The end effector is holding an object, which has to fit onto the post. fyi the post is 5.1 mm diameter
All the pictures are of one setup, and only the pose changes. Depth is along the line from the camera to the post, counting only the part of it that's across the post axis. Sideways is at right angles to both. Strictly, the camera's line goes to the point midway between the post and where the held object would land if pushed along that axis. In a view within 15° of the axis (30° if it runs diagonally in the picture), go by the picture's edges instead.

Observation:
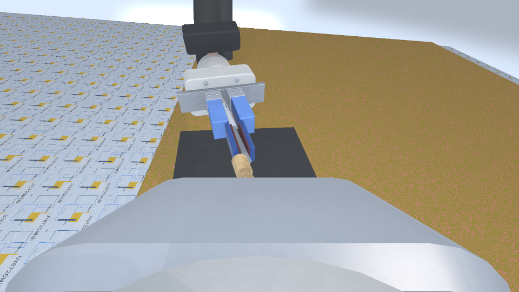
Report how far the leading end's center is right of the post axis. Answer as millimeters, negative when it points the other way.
-6.0
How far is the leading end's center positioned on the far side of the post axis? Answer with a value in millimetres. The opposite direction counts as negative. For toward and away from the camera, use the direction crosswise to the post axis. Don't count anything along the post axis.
-9.5

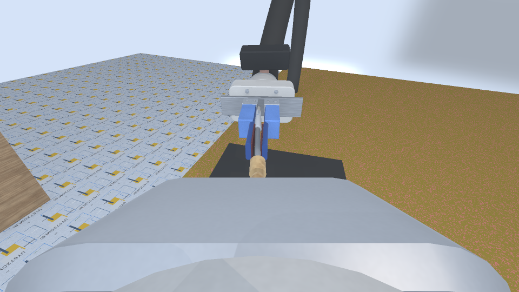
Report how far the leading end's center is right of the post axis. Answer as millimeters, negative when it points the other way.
0.0
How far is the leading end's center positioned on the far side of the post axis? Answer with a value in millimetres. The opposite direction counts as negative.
-0.1

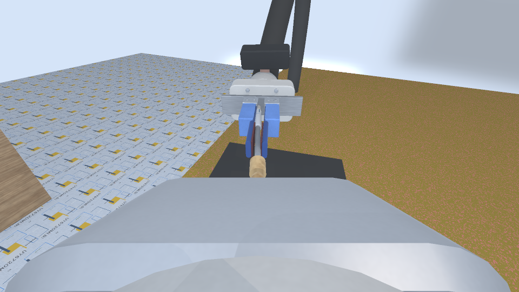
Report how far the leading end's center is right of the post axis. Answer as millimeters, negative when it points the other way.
0.0
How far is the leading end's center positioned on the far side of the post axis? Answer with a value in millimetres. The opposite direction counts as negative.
0.0

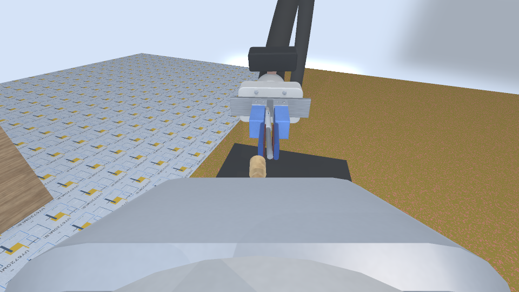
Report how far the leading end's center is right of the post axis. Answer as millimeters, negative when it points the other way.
-10.1
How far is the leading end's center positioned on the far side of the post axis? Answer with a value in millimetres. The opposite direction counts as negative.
-3.5

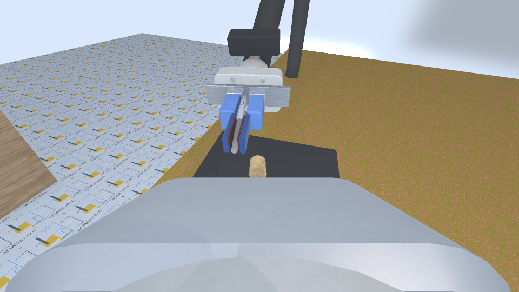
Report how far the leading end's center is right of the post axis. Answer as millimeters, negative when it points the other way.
+19.1
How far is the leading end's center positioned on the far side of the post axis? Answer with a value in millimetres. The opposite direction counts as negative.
+3.5

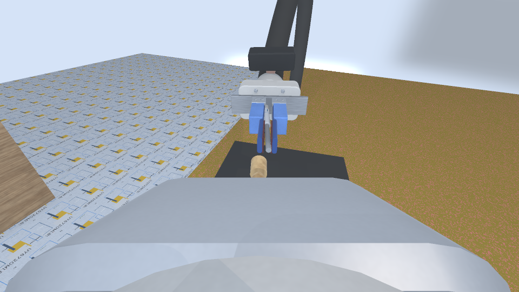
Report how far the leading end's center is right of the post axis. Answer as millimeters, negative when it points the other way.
-8.5
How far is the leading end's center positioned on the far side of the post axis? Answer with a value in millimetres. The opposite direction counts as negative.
-5.6

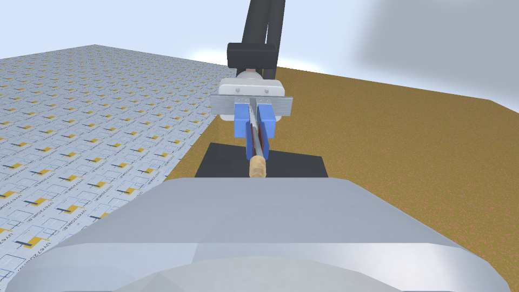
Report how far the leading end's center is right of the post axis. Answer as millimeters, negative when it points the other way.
-2.8
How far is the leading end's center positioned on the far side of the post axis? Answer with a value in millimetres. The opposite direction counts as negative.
-0.6

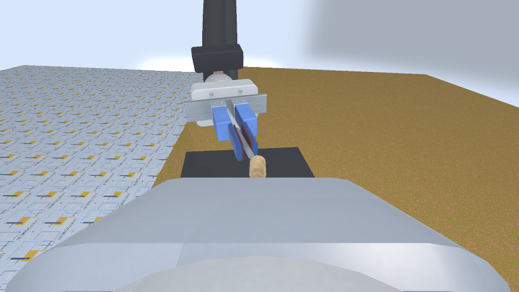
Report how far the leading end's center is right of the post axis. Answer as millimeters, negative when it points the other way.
+2.2
